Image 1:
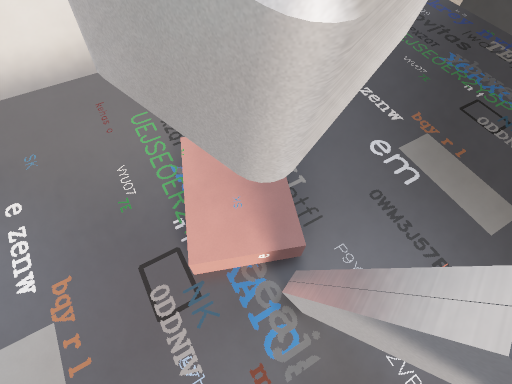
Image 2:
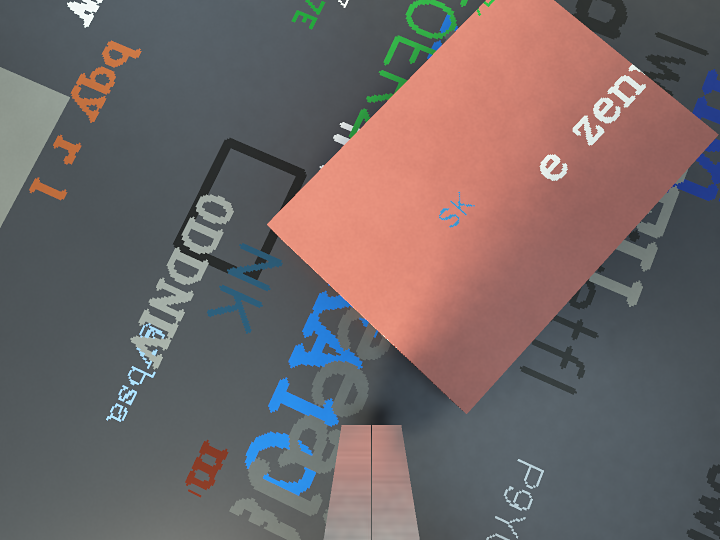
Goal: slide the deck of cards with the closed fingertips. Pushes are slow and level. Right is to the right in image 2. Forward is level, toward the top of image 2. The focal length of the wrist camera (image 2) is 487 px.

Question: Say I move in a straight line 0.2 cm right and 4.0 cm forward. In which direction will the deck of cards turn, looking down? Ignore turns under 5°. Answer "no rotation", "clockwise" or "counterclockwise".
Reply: clockwise
